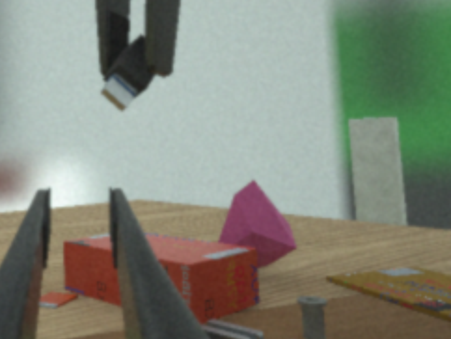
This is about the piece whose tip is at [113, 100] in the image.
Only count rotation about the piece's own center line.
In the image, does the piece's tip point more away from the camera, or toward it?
toward

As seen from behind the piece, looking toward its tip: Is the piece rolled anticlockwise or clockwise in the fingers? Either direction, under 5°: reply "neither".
clockwise
